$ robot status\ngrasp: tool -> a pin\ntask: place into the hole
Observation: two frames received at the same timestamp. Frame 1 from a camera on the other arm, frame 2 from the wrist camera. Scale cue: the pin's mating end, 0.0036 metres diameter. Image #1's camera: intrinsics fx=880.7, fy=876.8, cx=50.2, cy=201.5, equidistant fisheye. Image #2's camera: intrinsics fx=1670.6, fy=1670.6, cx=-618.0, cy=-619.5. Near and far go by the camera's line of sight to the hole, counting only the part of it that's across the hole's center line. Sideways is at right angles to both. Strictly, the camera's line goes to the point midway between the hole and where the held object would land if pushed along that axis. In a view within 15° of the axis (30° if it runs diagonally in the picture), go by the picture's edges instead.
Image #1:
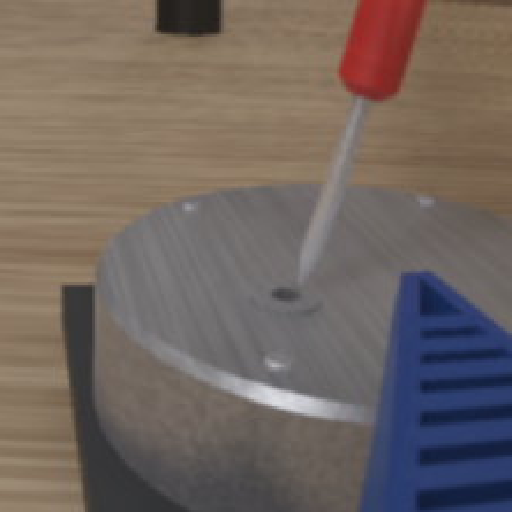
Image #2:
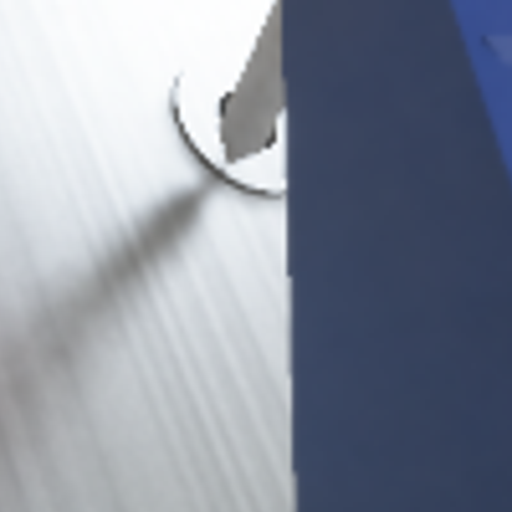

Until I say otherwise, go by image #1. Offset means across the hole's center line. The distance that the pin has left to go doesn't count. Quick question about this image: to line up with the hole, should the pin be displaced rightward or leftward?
It should be displaced leftward.
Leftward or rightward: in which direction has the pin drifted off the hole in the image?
Rightward
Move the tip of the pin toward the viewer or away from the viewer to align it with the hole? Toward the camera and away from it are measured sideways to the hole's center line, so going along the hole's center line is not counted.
toward
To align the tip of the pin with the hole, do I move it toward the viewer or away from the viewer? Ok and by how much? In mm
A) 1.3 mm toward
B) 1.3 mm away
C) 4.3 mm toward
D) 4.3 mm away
C
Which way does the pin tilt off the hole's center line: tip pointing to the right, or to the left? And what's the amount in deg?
13° left
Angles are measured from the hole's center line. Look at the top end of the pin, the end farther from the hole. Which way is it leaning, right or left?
Right
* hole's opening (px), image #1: (285, 294)
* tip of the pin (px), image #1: (300, 284)
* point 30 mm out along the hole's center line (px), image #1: (301, 117)
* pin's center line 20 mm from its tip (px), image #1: (338, 174)
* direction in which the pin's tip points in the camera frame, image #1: [-0.22, 0.92, 0.33]
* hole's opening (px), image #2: (247, 120)
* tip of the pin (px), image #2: (229, 161)
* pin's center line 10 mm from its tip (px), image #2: (253, 109)
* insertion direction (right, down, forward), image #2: [-0.09, 0.74, 0.67]
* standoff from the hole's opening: 0.2 mm
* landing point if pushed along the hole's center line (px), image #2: (228, 162)
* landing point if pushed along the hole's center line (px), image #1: (300, 285)
